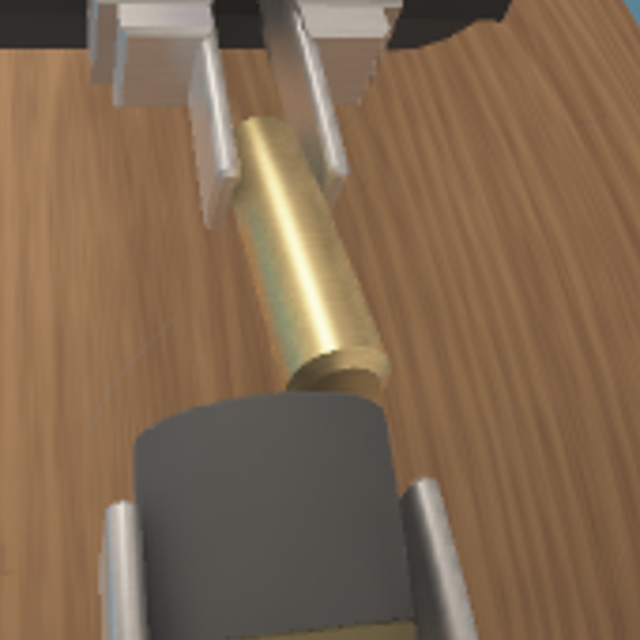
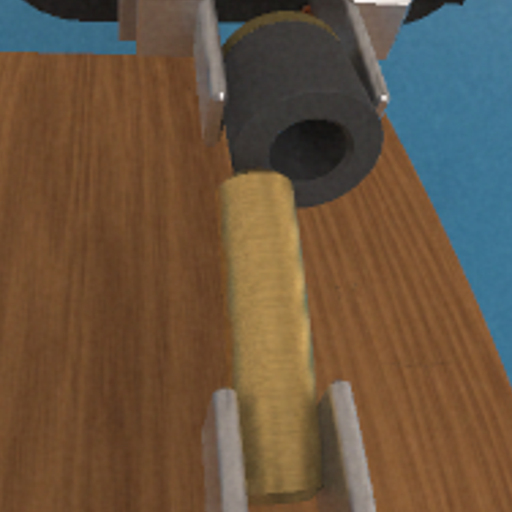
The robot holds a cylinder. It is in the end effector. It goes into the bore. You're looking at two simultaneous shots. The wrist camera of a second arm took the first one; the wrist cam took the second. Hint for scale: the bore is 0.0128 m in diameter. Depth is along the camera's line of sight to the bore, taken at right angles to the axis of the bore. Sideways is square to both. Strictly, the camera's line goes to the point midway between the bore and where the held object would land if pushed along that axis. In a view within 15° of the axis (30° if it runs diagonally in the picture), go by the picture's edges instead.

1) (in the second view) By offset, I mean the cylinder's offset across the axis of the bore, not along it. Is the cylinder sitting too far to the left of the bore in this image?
Yes

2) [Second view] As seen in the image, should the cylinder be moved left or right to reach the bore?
Right

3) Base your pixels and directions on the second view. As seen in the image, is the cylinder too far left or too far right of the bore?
Too far left

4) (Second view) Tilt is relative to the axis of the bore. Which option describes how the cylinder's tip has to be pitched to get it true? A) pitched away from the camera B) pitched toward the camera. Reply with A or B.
A

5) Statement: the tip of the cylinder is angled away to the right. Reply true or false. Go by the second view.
true
